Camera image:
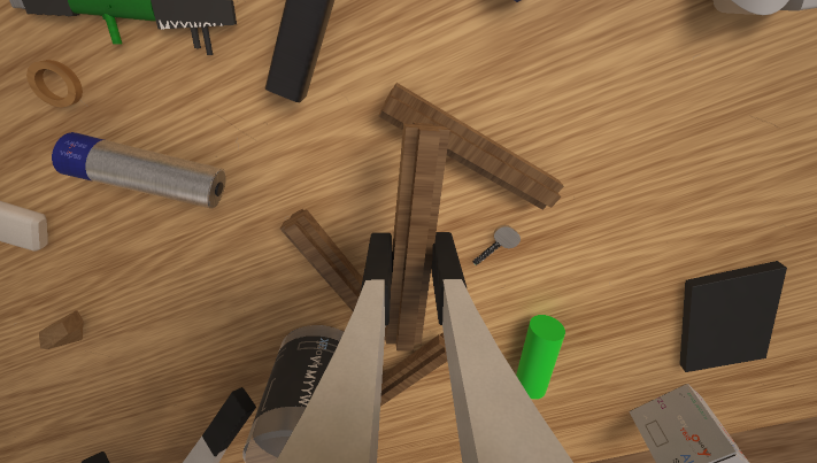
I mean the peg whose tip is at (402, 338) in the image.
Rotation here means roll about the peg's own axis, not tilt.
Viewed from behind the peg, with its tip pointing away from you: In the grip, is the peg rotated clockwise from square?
No
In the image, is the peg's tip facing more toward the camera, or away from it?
Away
